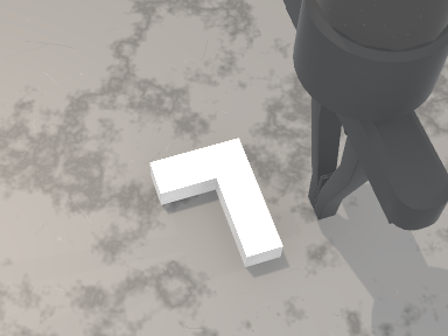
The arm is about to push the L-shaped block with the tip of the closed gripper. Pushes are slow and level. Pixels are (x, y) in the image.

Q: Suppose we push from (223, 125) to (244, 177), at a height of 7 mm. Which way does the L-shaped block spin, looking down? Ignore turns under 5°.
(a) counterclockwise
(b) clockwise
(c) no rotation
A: b
